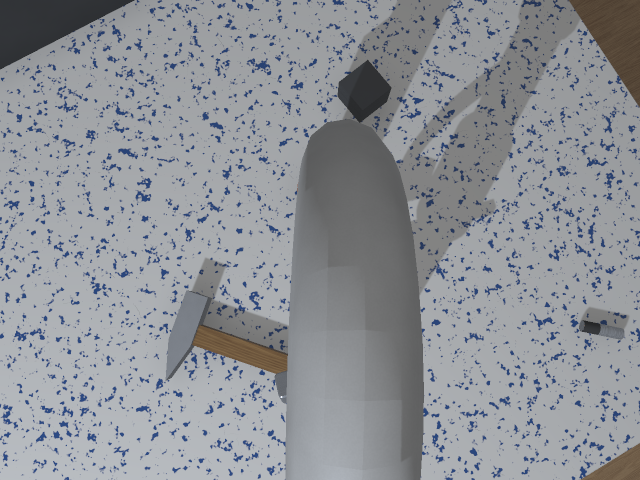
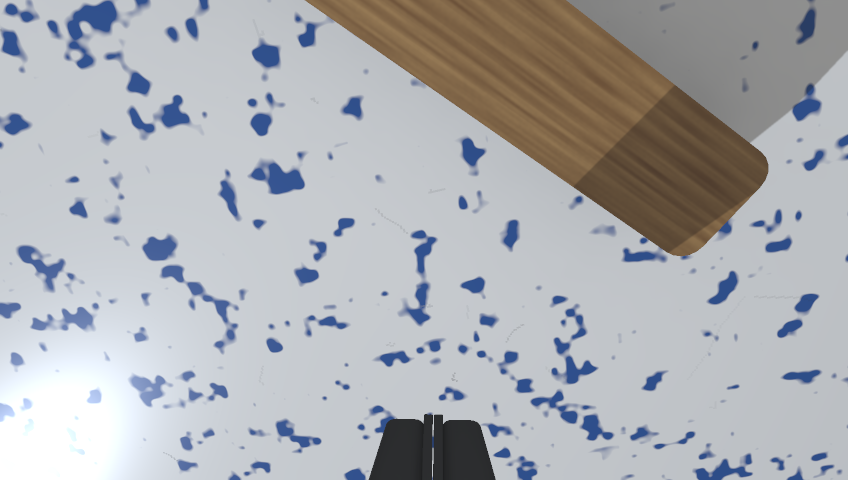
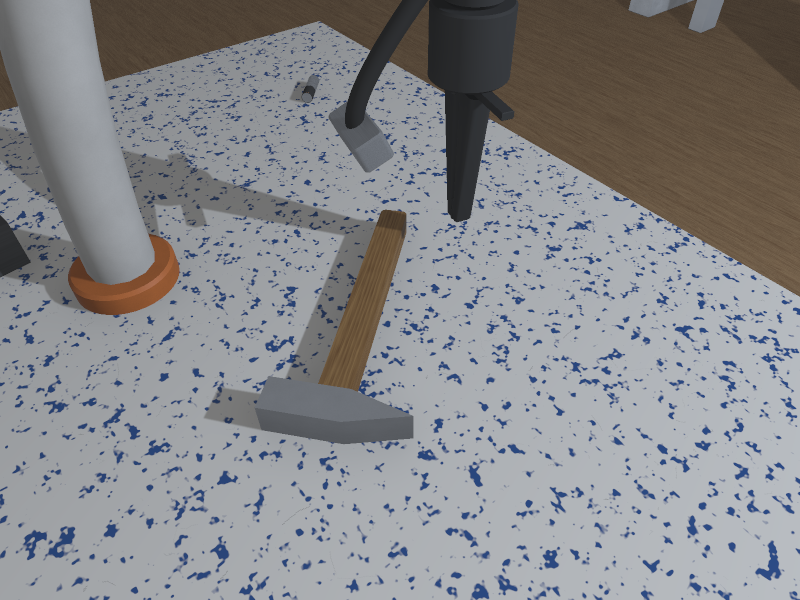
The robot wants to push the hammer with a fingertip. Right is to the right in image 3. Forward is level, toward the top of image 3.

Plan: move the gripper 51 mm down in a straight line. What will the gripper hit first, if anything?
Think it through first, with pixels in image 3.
Path of the gripper's tip: (458, 216) to (455, 259)
Height above the table: 42 mm to -9 mm
After 43 mm, a finger hits the table at (449, 254).
Answer: The table
